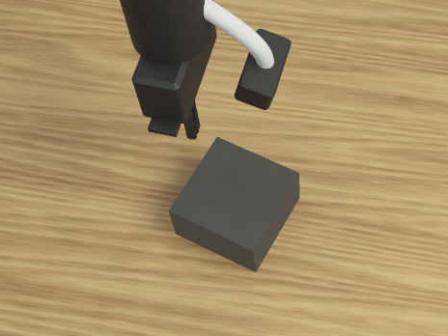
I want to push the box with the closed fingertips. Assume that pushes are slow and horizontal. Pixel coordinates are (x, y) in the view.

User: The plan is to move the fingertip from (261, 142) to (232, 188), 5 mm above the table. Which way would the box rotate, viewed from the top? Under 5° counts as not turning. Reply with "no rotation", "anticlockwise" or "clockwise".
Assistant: anticlockwise
